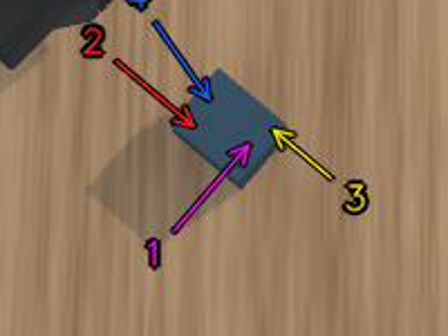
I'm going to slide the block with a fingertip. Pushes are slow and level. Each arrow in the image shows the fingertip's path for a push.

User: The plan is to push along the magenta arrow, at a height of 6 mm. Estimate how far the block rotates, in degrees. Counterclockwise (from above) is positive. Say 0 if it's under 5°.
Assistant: 43
